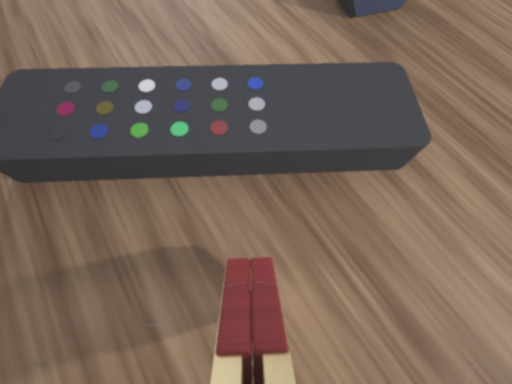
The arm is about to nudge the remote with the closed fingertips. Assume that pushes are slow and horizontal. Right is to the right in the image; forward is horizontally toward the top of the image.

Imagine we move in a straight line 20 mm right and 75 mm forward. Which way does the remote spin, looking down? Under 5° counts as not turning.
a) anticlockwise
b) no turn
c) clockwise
a
